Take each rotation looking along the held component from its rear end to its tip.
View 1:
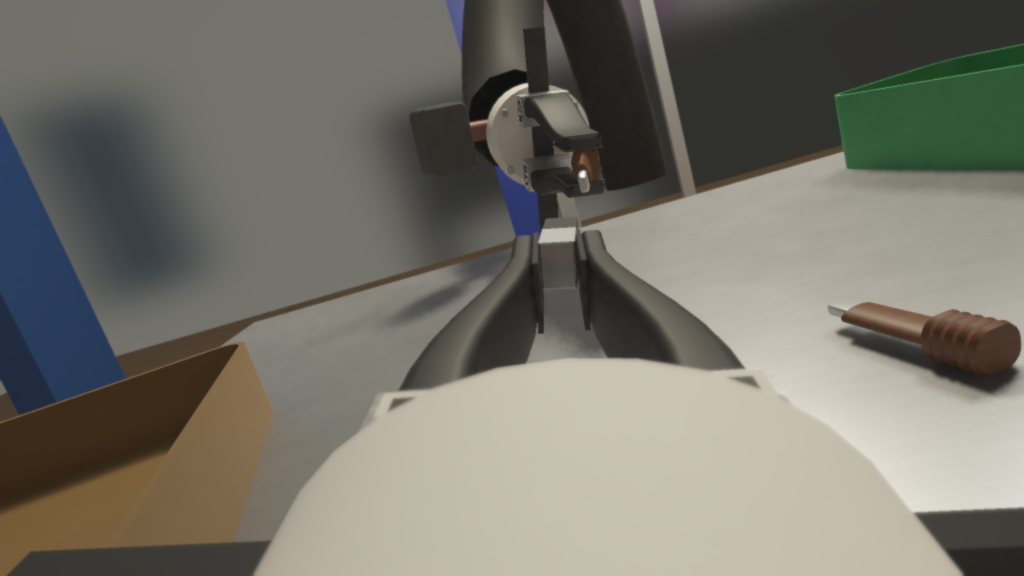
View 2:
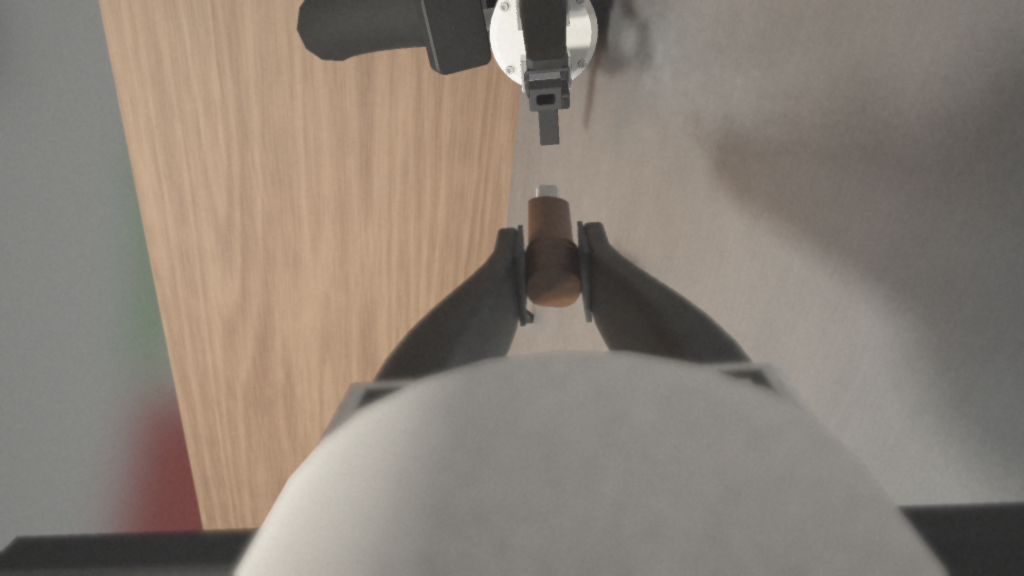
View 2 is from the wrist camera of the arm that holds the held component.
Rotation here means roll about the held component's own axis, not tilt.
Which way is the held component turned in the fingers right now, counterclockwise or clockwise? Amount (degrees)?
9 deg clockwise
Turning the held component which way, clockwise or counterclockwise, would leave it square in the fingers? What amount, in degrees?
9 deg counterclockwise
